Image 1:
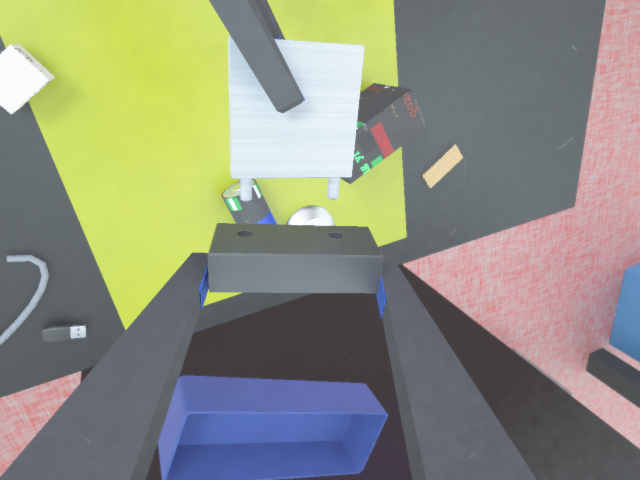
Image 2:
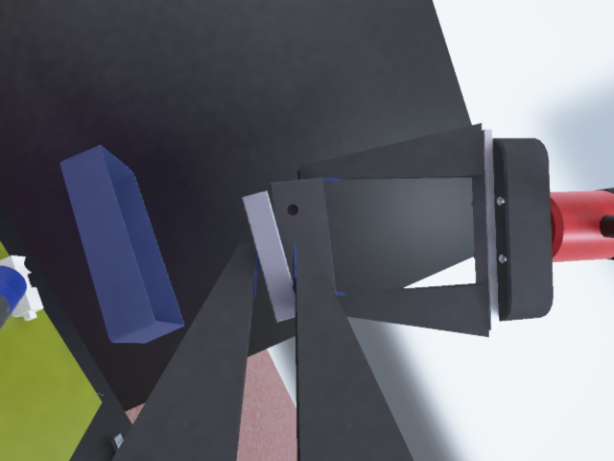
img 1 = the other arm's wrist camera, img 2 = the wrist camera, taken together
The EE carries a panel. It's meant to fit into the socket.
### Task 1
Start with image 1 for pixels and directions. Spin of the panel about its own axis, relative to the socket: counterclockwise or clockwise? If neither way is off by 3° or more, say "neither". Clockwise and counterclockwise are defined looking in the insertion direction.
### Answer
Counterclockwise
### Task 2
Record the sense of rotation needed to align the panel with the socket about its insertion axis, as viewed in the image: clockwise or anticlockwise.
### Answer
clockwise
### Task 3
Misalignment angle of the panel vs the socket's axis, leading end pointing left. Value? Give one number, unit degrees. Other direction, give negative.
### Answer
0.0
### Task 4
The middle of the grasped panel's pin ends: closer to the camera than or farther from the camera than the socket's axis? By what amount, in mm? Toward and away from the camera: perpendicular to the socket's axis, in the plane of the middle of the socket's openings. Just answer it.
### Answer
12 mm farther
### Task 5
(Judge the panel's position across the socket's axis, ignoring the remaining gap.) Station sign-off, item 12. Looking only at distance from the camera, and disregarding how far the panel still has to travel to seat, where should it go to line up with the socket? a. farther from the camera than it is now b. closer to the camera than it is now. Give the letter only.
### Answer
b
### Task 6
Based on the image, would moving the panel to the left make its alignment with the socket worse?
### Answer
Yes
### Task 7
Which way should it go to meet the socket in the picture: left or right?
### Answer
Right
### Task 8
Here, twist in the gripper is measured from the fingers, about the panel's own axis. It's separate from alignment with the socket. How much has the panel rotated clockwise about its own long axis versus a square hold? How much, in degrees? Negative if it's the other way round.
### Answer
-18.0
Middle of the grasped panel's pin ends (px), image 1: (290, 199)
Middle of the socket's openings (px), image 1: (290, 234)
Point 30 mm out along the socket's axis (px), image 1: (294, 160)
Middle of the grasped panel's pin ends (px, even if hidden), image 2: (273, 247)
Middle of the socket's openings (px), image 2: (296, 243)
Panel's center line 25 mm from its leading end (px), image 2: (272, 250)
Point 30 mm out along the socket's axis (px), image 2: (299, 246)
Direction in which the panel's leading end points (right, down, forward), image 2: [-0.07, -0.02, 1.00]
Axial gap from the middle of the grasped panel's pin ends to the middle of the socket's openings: 10 mm
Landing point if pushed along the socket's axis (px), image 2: (273, 246)
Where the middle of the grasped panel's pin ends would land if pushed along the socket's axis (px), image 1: (289, 222)
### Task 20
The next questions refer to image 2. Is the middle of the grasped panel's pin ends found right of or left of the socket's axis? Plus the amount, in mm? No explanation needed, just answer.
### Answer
12 mm left
